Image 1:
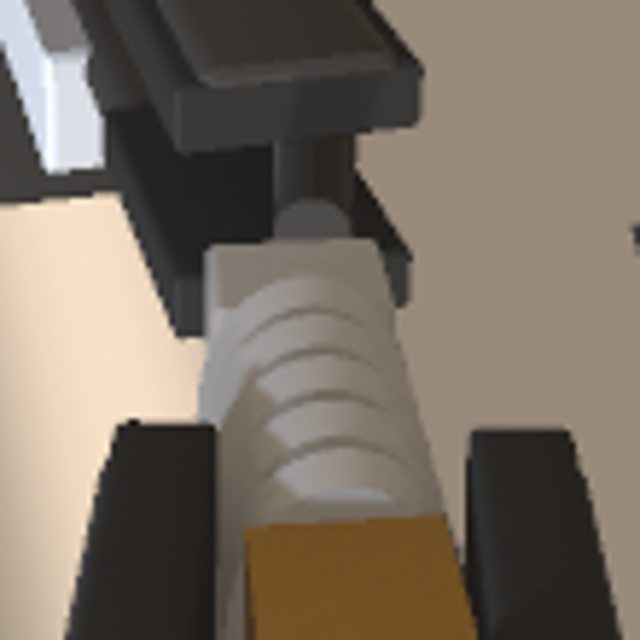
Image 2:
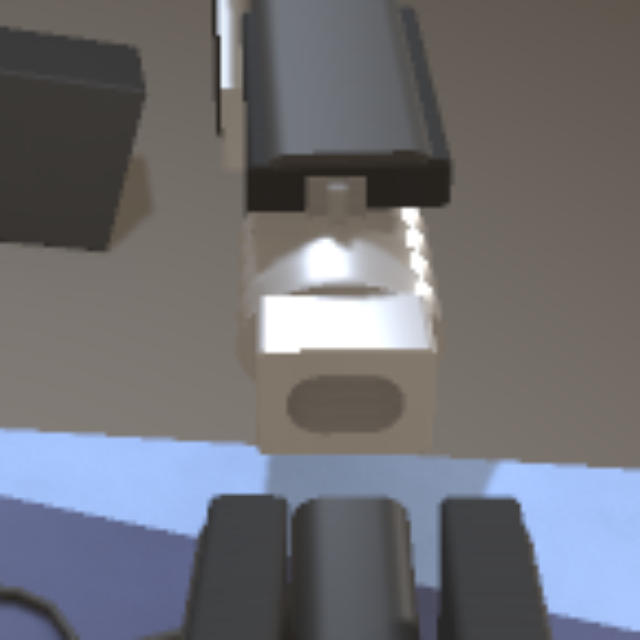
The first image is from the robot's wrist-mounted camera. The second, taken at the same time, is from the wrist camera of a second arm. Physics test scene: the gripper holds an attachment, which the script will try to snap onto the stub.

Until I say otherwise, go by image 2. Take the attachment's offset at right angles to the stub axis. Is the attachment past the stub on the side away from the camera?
No

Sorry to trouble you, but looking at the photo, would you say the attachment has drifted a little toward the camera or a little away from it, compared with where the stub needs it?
toward

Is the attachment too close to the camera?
Yes.

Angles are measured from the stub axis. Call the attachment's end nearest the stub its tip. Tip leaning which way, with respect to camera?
Toward the camera.

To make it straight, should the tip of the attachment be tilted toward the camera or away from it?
The tip should be tilted 7° away from the camera.
